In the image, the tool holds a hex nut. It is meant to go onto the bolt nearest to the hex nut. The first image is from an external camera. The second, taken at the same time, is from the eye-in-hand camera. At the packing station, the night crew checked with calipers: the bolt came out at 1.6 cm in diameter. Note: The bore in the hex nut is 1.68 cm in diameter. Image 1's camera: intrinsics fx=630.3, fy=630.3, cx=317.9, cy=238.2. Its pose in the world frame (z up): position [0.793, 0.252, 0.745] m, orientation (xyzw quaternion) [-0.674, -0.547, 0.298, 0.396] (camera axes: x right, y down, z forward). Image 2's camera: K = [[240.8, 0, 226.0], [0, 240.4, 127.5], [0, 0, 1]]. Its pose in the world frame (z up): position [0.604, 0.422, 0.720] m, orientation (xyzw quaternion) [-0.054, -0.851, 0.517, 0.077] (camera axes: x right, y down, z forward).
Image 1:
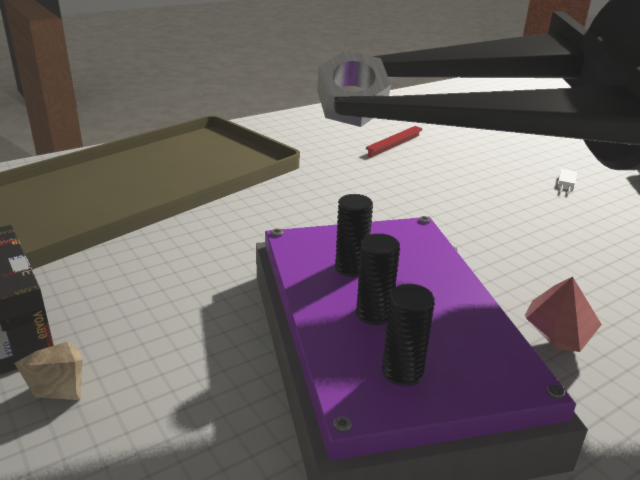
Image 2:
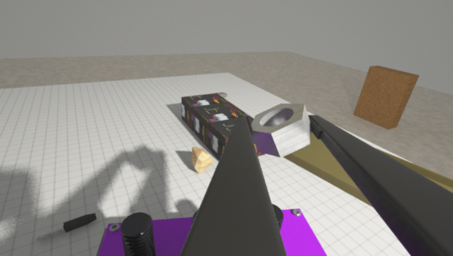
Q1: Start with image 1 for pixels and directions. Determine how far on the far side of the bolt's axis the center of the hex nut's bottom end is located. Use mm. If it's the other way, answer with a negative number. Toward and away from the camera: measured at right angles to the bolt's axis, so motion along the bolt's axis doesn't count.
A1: 0.5
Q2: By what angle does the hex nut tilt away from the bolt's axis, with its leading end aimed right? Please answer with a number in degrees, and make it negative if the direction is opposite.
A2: -1
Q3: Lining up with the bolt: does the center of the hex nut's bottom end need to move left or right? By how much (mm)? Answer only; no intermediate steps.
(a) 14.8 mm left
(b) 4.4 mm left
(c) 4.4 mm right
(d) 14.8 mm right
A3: c
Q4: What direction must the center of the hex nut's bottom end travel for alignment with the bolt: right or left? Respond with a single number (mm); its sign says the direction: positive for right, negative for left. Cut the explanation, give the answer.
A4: 4.4
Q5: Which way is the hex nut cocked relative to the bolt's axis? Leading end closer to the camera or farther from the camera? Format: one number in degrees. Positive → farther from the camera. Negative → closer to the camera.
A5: 28
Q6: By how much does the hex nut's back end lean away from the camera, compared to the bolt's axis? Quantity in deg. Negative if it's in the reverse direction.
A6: -28
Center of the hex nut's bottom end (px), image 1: [351, 100]
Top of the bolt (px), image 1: [355, 201]
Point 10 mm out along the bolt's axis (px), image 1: [357, 180]
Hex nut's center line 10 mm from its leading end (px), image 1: [353, 82]
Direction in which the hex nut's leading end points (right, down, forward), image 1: [-0.02, 0.52, 0.85]
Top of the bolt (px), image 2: [270, 212]
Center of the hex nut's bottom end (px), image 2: [285, 139]
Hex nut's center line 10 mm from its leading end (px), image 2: [278, 123]
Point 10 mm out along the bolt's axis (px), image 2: [273, 199]
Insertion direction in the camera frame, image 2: [-0.08, 0.89, 0.45]
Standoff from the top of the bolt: 45.4 mm
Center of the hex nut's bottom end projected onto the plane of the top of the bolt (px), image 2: [270, 206]
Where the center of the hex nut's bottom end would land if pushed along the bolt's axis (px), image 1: [345, 199]
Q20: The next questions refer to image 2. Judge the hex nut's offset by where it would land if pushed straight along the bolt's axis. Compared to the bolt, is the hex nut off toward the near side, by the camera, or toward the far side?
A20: Toward the far side, 4.4 mm.
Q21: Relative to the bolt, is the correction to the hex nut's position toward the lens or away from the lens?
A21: Toward the lens
